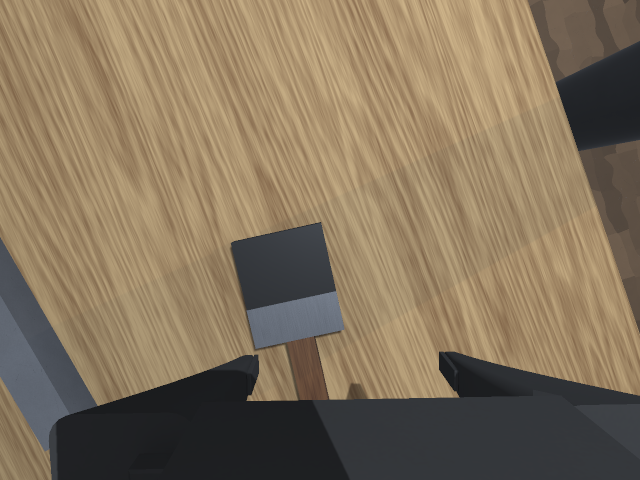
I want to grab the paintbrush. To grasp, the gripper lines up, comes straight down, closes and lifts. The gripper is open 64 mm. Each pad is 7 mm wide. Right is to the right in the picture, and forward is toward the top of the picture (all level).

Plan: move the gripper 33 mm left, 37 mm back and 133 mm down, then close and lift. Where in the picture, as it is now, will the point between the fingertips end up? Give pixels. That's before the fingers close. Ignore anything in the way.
(285, 342)

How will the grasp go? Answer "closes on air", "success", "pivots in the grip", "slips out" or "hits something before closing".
success

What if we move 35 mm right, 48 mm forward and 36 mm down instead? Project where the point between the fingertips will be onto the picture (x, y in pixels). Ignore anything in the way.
(425, 223)

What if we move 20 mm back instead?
(348, 415)

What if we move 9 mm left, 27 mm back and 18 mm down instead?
(322, 409)

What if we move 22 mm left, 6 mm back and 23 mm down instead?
(290, 355)

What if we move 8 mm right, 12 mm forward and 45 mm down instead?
(358, 301)

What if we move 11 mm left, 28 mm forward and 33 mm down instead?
(317, 268)

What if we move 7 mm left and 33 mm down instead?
(327, 334)

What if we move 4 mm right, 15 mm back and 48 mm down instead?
(350, 354)
